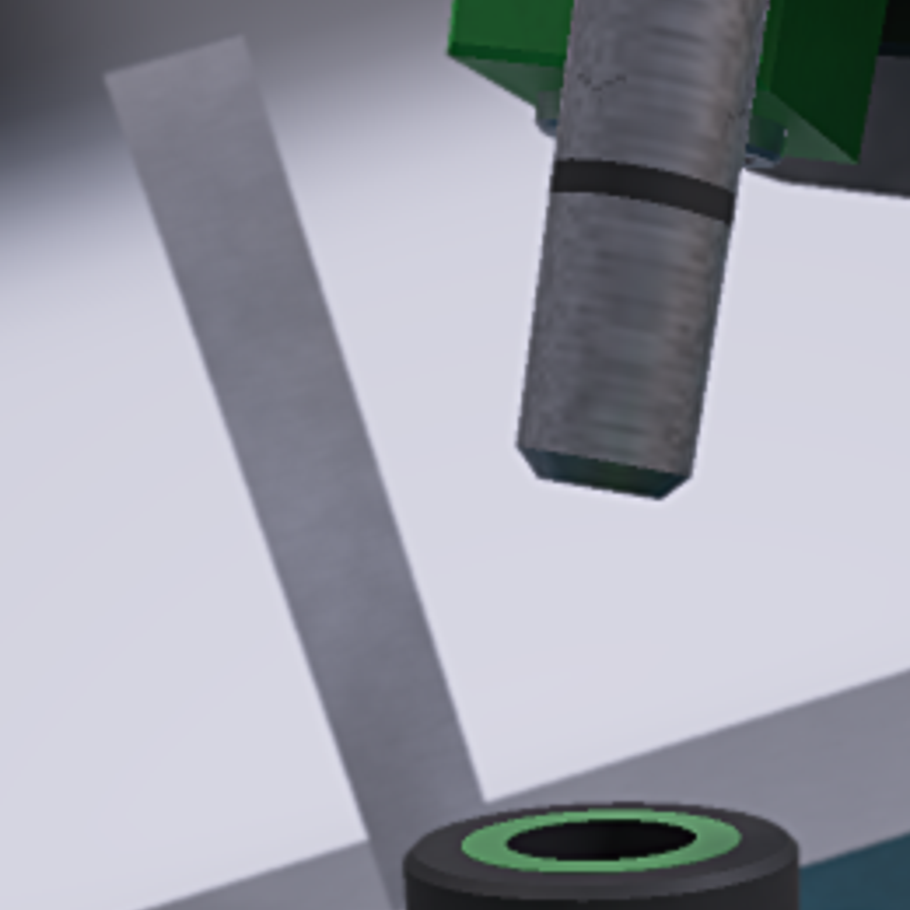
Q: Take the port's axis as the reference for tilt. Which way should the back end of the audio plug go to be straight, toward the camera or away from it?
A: Toward the camera, by 3.5°.
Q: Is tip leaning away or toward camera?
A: toward
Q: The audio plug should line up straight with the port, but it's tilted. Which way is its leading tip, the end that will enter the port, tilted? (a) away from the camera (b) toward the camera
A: b
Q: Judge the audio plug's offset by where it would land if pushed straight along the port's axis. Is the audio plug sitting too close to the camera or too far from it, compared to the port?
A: Too far
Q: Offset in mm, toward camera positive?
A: -1.3 mm
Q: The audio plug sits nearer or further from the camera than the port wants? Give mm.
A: Further, 1.3 mm.
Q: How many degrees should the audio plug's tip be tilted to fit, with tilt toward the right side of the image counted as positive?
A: 11.0°
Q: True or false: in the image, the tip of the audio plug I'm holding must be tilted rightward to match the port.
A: True
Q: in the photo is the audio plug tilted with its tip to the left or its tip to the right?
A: left
